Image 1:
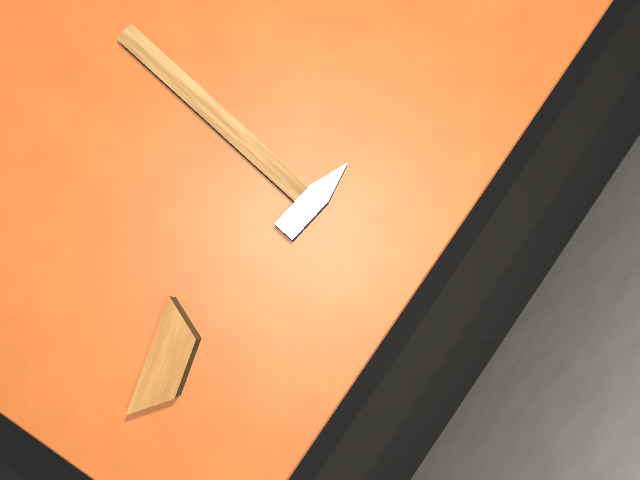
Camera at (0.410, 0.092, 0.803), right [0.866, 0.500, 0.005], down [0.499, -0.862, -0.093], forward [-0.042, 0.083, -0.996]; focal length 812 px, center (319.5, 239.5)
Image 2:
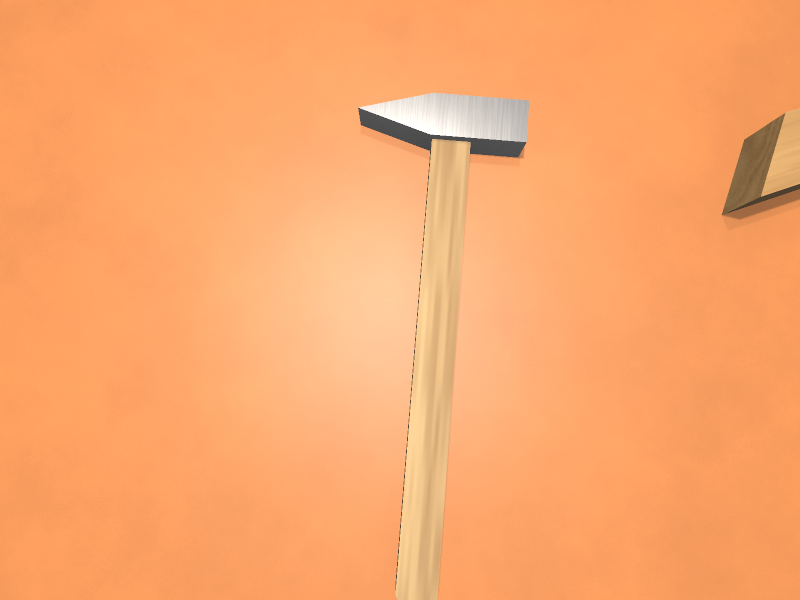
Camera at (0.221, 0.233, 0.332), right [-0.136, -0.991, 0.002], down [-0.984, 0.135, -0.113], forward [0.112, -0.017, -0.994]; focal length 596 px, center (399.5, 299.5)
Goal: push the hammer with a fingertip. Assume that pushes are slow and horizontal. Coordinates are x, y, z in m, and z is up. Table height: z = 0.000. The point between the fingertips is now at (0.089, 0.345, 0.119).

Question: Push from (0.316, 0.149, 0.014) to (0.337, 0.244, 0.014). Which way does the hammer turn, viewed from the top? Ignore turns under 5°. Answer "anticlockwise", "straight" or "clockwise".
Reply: clockwise
